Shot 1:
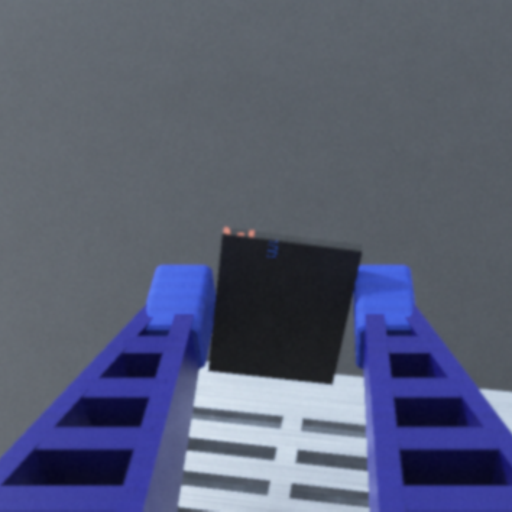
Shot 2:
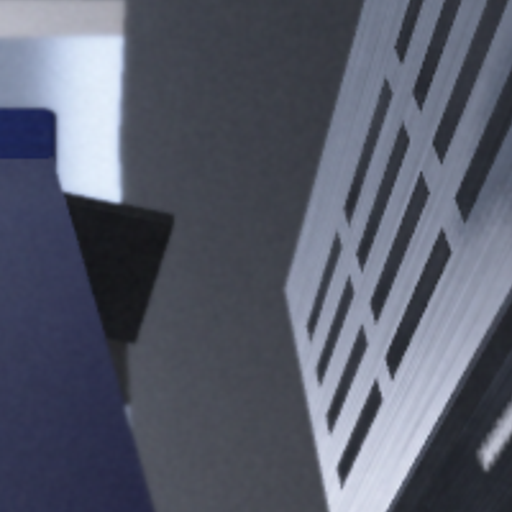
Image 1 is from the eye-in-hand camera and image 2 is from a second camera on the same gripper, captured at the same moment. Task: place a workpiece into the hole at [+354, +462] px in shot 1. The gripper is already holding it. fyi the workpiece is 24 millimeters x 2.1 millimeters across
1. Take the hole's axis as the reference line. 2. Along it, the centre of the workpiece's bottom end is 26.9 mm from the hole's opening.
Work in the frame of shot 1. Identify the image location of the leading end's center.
[270, 375]
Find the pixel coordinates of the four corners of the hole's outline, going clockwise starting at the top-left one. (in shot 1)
[297, 449], [414, 462], [414, 476], [294, 463]
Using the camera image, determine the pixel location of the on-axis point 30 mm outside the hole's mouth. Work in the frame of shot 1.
[358, 372]
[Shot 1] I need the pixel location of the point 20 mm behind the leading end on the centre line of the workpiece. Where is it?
[284, 293]
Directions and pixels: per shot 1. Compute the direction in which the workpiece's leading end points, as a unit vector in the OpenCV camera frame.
[-0.16, 0.87, 0.47]
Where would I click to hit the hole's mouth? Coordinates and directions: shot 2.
[380, 202]
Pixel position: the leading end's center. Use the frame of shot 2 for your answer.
[154, 282]
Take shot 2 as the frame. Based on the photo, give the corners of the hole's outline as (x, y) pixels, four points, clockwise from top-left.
[402, 120], [410, 141], [361, 274], [355, 253]
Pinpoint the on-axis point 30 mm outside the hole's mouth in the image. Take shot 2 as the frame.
[137, 200]
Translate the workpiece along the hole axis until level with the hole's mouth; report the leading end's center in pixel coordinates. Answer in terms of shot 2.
[352, 283]
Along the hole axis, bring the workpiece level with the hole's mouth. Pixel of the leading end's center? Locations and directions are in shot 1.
[277, 455]
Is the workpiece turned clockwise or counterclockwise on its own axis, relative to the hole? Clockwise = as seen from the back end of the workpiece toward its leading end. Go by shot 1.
counterclockwise
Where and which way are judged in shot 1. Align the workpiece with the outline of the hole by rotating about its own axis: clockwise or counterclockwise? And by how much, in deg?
7° clockwise
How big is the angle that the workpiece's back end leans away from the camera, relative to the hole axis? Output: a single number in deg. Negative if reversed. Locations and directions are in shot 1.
+7
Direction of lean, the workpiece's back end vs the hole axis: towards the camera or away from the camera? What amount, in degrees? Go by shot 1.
7° away
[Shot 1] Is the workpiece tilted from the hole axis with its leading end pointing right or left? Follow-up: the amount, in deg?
9° left
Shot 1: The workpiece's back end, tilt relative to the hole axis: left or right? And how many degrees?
9° right
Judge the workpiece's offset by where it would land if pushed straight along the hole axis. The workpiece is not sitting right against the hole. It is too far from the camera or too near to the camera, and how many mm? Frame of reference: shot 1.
Too far from the camera, by 2.3 mm.
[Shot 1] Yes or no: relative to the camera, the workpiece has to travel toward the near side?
Yes
